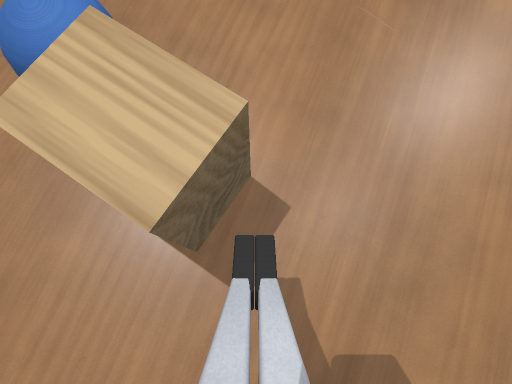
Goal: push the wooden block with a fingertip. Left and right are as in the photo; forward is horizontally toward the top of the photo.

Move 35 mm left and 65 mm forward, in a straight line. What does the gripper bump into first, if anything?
The wooden block

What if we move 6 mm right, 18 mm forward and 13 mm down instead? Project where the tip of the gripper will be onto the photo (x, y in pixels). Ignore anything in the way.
(269, 201)

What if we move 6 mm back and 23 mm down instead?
(254, 264)

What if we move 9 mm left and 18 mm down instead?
(232, 248)

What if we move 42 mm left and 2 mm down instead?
(135, 245)

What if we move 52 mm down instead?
(254, 254)
